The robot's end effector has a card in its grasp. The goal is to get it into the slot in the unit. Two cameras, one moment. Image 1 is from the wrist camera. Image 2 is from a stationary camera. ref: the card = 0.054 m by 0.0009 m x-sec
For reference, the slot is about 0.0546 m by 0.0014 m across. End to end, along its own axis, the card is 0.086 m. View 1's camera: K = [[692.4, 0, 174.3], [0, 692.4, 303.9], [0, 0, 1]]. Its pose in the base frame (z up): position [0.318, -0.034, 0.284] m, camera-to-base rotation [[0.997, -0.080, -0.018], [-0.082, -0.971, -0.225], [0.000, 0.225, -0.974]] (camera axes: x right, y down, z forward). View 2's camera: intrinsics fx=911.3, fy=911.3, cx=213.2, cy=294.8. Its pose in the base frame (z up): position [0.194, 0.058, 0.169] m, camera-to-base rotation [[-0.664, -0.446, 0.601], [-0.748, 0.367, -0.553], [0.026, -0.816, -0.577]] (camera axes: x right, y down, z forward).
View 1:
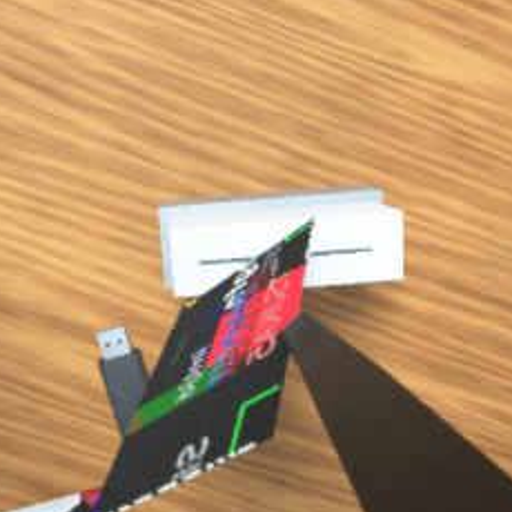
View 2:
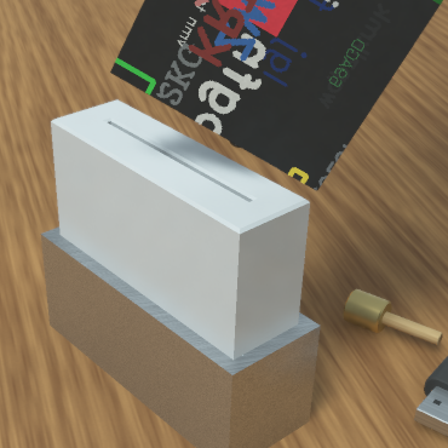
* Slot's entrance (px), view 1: (285, 257)
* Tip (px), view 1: (243, 267)
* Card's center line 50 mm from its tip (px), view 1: (207, 373)
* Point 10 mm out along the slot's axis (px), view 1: (290, 262)
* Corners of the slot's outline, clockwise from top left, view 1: (201, 261), (369, 247), (369, 252), (202, 266)
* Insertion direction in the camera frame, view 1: [0.00, -0.23, 0.97]
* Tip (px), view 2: (215, 132)
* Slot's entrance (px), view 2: (174, 156)
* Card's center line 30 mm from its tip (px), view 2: (281, 15)
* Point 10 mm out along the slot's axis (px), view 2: (174, 118)
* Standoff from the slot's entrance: 12 mm
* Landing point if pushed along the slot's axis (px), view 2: (213, 178)
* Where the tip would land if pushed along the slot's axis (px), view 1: (239, 260)
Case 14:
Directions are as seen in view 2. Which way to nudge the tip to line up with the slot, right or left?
Left
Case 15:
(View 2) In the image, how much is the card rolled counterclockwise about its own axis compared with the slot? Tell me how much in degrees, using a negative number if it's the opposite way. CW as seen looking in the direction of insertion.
38
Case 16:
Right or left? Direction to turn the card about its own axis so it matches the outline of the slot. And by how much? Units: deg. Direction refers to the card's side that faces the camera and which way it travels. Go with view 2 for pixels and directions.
Left, 38 degrees
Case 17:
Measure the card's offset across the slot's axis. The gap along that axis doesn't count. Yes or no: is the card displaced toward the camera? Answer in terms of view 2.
Yes
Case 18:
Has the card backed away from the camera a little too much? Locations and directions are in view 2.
No
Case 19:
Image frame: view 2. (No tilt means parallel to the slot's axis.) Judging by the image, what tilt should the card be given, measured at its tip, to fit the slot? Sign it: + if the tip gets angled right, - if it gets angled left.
26°
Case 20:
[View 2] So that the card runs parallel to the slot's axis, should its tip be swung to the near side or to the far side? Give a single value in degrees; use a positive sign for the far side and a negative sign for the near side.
1
